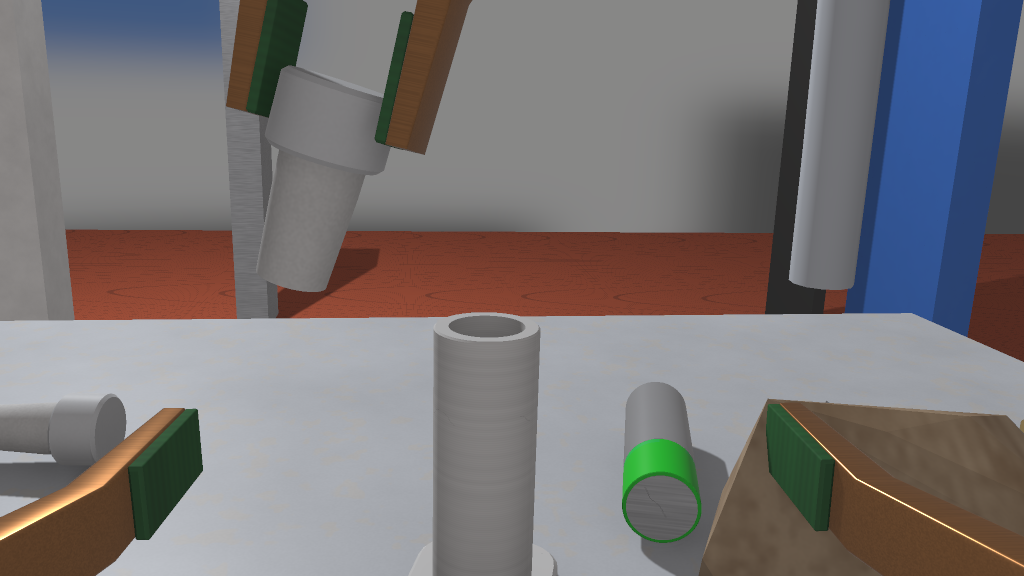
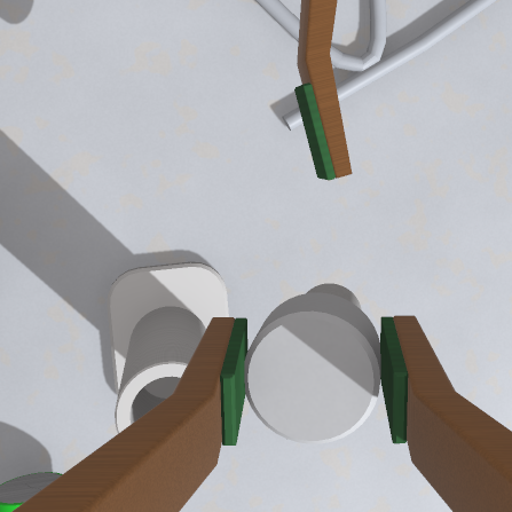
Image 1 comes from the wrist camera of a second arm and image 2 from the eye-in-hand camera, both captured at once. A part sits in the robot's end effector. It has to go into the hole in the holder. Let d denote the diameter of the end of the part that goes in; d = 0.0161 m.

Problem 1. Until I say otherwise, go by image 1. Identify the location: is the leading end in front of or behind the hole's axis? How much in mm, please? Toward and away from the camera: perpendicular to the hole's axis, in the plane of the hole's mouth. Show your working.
Image 1: leading end at [291, 278], hole at [487, 326]
Image 2: leading end at [329, 314], hole at [169, 414]
Let g be the gap along the axis, d the offset away from image 1's camera, and s the offset to the right in image 1
s ≈ -39.6 mm
In image 1 it looks 8.5 mm out along the axis: 0.96 g + 0.28 d + 0.03 s = 8.5
In image 2 it looks -18.4 mm out along the axis: 0.32 g + 0.88 d + 0.36 s = -18.4
Solving: g = 12.8 mm, d = -9.4 mm
Answer: in front, 9.4 mm
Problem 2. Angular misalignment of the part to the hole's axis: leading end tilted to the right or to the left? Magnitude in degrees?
left, 16 degrees
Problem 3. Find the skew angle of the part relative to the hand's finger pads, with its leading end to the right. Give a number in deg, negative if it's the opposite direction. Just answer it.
-6
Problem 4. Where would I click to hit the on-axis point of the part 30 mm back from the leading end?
[332, 129]
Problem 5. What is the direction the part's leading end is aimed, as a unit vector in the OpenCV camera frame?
[-0.31, 0.93, 0.22]
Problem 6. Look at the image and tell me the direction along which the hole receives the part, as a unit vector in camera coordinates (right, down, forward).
[-0.03, 0.97, 0.23]
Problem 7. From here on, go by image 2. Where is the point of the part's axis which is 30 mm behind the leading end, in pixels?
[315, 362]
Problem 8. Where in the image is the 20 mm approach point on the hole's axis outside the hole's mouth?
[169, 447]
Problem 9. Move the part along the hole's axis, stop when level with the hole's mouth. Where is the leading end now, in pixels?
[318, 303]
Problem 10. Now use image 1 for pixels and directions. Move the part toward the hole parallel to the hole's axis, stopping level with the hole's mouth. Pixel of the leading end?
[294, 342]
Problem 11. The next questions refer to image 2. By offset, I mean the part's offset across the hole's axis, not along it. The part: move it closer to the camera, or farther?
Farther
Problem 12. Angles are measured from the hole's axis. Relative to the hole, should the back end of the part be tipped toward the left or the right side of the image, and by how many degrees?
Toward the right side, 17 degrees
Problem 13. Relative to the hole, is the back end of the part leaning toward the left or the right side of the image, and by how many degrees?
Toward the left side, 17 degrees
